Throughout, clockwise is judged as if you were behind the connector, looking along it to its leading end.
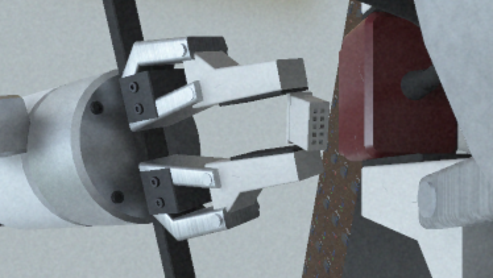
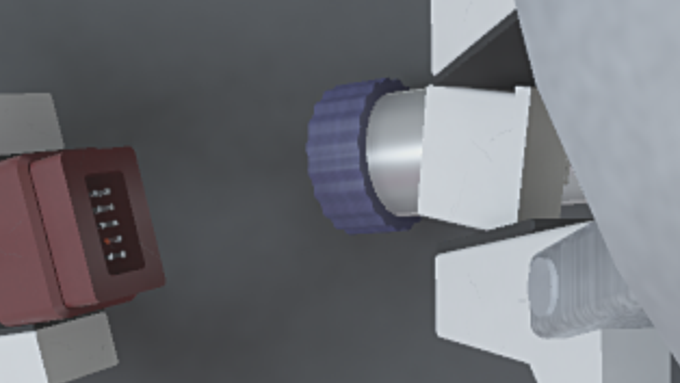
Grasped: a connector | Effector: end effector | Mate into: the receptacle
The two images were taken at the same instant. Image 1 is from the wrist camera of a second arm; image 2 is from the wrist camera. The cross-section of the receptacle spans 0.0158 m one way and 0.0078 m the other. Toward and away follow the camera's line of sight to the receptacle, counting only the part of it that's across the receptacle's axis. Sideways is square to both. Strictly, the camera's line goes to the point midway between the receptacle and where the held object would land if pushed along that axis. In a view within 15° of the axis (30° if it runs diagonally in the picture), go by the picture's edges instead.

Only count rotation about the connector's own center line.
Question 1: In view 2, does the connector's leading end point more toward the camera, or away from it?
Away
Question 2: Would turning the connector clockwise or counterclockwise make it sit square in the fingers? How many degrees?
8 degrees clockwise
